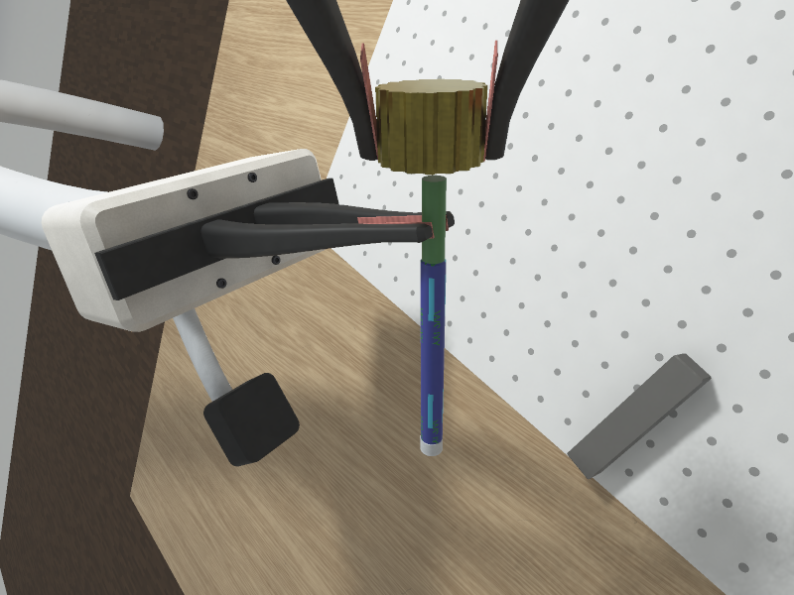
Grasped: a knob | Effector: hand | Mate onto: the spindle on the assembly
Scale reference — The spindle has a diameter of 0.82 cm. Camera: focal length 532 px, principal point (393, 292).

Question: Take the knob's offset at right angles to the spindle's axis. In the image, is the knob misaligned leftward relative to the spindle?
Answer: Yes

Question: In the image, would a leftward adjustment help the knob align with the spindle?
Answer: No

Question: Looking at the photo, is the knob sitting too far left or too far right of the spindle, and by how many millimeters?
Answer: Too far left, 1.2 mm

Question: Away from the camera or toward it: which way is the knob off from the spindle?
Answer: toward

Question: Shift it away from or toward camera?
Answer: Away

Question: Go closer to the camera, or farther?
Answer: Farther.
